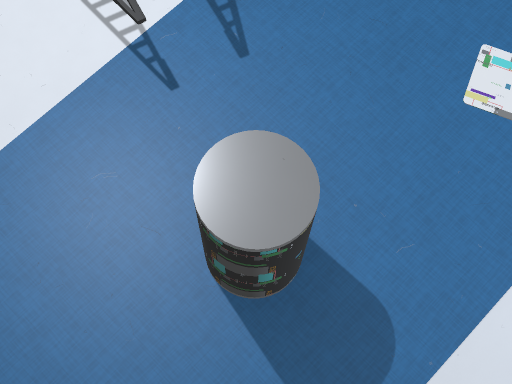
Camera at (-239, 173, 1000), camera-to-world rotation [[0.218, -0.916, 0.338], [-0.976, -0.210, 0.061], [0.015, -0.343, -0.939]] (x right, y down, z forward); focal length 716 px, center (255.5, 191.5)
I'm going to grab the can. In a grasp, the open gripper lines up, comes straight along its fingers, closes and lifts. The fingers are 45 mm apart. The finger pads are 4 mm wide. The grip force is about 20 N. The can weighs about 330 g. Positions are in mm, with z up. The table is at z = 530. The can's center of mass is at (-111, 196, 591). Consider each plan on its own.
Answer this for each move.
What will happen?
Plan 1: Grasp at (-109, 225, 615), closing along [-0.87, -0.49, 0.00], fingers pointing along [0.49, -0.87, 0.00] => A finger hits the can on the way in.
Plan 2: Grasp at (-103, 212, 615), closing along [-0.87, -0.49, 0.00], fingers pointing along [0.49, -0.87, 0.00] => A finger hits the can on the way in.
